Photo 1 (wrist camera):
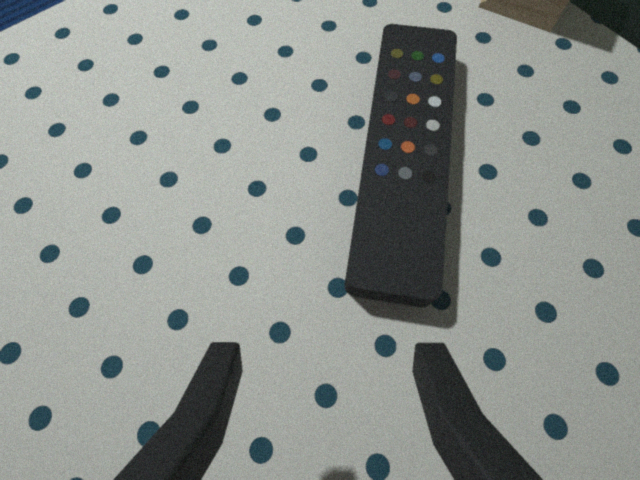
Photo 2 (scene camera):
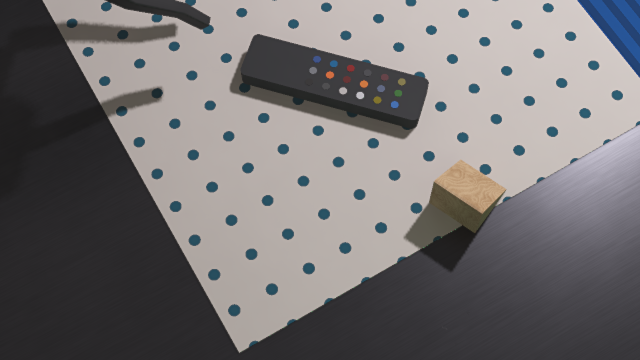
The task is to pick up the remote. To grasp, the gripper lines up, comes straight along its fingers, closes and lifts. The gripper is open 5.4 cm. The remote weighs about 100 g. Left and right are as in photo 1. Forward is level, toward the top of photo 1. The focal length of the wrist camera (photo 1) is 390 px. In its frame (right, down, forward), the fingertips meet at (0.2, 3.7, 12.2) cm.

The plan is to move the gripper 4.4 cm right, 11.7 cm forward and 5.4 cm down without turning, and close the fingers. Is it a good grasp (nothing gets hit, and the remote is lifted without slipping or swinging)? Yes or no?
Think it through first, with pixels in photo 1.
Open fingertips: (355, 145) and (454, 144)
Their height above the table: 1.1 cm
Way in: clear.
The fingers overlap it by 1.6 cm from their tips.
Width at the pads: 4.7 cm
Once gripped, the pads press on it about 10° from head-on.
Weight: about 100 g
Center of mass: (405, 150)
The pads can hold that.
Answer: Yes
